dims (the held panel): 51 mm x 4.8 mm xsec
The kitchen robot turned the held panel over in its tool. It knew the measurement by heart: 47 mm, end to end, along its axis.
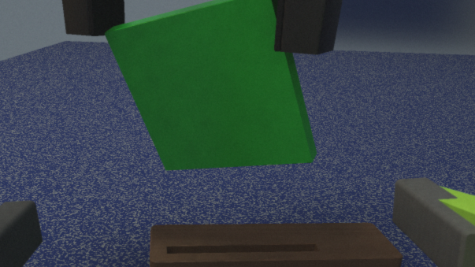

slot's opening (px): [243, 248]
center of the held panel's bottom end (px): [235, 163]
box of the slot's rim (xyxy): [166, 243, 319, 253]
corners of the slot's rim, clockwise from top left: [166, 245], [315, 243], [319, 250], [167, 253]
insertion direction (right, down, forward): [-0.03, 0.91, 0.41]
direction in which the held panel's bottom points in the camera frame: [0.32, 0.78, 0.54]
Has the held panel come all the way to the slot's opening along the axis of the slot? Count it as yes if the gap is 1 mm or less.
no
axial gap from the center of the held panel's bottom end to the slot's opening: 30.4 mm
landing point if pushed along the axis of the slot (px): [230, 249]
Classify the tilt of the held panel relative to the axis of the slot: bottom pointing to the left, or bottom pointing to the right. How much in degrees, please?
right, 19.9°
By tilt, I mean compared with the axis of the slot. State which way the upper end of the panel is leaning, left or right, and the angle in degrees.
Left, 19.9 degrees
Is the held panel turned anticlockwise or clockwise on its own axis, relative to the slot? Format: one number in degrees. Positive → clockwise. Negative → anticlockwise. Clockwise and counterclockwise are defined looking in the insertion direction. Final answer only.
32.8
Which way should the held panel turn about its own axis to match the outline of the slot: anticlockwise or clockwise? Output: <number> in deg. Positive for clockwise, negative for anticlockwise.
-32.8
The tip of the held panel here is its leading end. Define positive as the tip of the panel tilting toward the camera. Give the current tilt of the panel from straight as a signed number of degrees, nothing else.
-12.3
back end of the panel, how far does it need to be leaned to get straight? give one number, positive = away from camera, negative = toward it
+12.3°
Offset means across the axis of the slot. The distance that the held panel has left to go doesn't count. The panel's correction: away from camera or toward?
Away from the camera.
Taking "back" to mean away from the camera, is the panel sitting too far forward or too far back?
too far forward
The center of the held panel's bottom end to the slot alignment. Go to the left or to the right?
right
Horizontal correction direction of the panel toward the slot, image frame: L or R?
R
